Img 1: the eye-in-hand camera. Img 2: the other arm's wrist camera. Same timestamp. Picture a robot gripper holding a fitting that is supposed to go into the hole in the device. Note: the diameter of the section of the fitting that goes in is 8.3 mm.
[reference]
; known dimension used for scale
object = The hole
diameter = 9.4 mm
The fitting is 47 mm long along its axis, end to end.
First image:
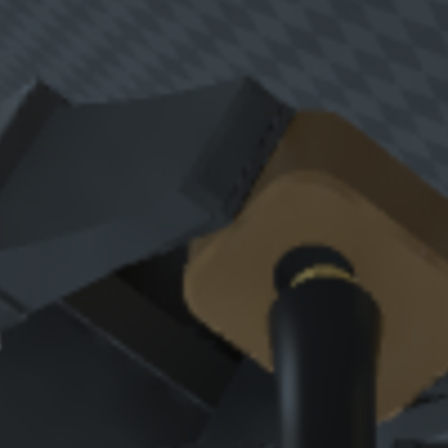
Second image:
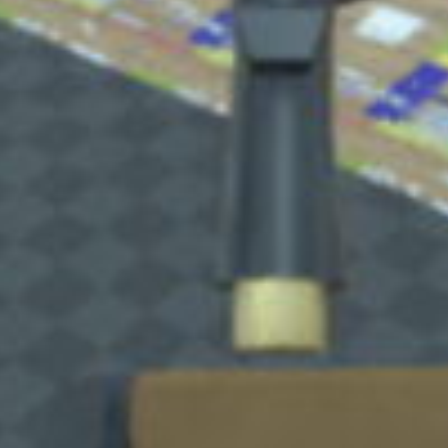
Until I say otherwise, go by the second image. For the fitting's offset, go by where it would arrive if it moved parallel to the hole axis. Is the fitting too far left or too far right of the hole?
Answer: right

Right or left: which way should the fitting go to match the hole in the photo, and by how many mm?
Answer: Left, 1 mm

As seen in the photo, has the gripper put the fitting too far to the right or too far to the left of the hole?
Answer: It has put it too far to the right.

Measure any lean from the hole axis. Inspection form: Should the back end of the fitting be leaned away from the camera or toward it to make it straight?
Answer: The back end should be leaned 2.3° toward the camera.

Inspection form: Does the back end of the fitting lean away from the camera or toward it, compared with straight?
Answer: The back end leans 2.3° away from the camera.
